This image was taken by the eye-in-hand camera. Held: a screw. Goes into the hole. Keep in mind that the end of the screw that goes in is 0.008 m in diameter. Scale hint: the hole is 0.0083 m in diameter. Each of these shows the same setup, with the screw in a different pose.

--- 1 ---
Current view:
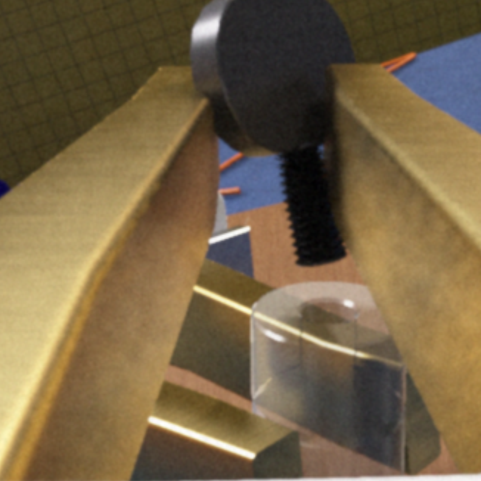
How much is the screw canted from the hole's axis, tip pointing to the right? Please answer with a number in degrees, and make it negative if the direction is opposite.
11.6
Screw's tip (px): [321, 260]
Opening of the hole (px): [328, 310]
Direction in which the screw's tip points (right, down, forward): [0.20, 0.98, -0.02]

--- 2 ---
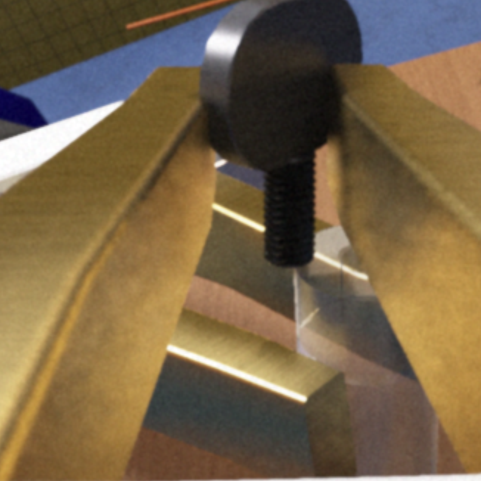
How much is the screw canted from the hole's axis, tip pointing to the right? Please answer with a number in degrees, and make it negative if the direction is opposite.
-2.2
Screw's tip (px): [289, 257]
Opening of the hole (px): [367, 257]
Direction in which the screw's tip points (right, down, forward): [0.01, 0.96, 0.27]

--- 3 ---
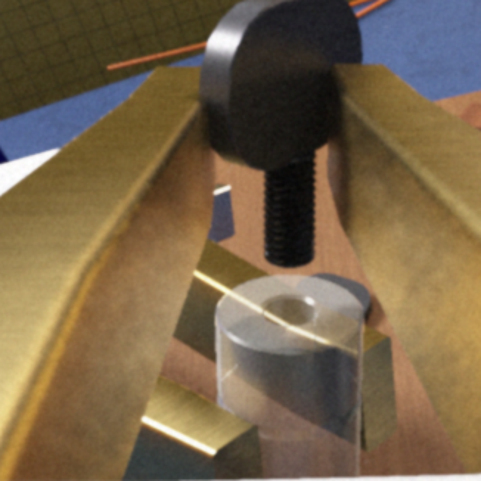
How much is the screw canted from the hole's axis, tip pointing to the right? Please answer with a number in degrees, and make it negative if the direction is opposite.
0.0
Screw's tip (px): [289, 257]
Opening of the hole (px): [289, 309]
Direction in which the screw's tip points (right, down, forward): [0.01, 0.96, 0.27]

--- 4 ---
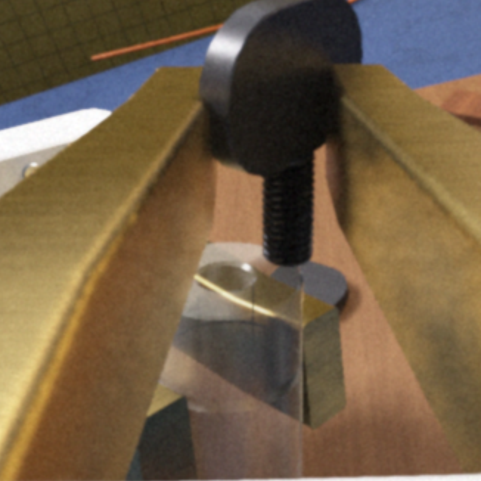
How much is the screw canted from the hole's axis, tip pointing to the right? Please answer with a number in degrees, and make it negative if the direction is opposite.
-0.2
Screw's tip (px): [287, 254]
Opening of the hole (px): [225, 275]
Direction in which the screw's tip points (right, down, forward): [0.00, 0.94, 0.34]
